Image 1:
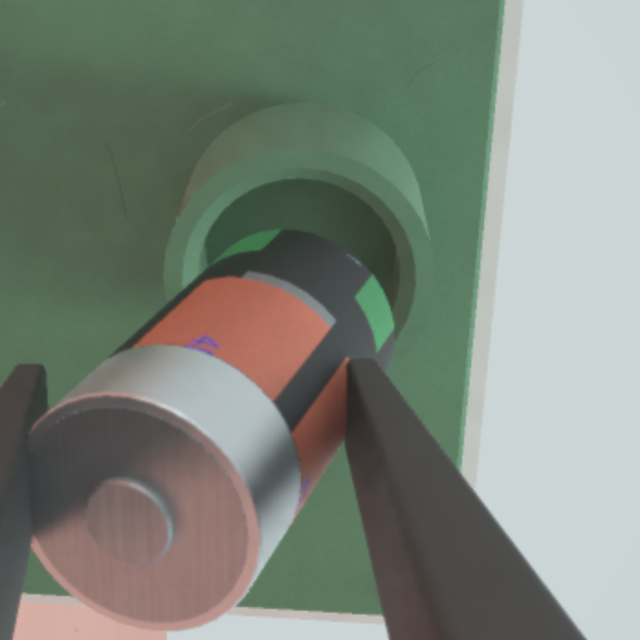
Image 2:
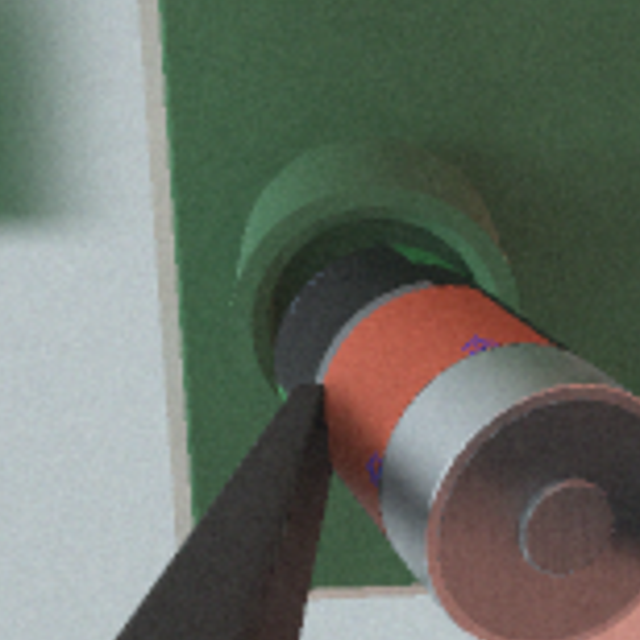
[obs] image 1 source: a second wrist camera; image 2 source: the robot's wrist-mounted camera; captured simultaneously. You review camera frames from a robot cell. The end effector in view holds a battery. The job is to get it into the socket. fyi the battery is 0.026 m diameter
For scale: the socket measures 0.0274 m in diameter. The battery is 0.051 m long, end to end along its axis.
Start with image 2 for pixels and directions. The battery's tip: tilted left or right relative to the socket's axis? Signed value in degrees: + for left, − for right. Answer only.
16.7
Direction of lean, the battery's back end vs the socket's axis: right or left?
Right
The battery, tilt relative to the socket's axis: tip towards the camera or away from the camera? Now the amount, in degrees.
Away, 0.4°
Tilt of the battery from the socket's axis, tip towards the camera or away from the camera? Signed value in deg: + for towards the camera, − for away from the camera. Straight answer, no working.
-0.4
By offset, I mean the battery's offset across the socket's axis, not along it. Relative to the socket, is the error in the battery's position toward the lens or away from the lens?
Toward the lens
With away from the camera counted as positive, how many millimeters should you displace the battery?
1.5 mm
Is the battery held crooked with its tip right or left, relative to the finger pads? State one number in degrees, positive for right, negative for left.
-22.3
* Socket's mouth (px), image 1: x=298, y=280
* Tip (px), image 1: x=295, y=325
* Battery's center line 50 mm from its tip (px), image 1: x=132, y=517
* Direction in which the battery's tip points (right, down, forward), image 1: [0.37, -0.37, 0.85]
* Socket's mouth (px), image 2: x=377, y=326
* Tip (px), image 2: x=381, y=350
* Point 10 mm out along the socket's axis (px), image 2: x=380, y=355
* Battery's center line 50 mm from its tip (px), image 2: x=562, y=523
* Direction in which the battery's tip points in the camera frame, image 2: [-0.38, -0.30, 0.87]
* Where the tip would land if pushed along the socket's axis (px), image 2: x=377, y=315
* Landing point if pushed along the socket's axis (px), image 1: x=297, y=291
